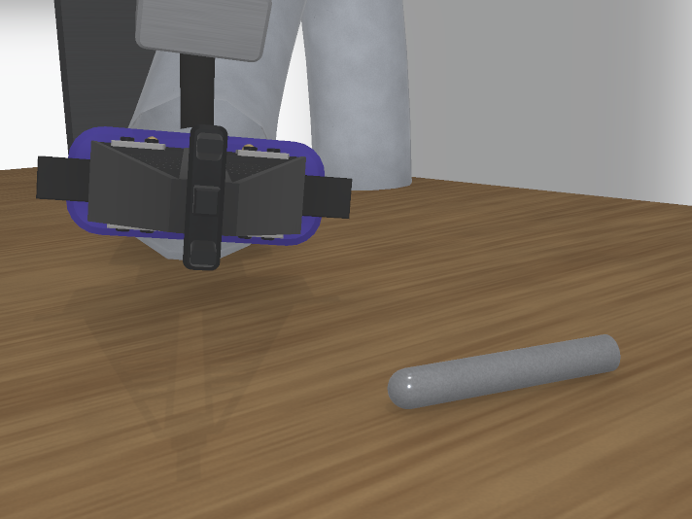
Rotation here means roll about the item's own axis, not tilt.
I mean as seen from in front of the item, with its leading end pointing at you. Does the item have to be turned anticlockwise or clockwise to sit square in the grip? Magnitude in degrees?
0°
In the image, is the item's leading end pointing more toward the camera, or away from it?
Toward
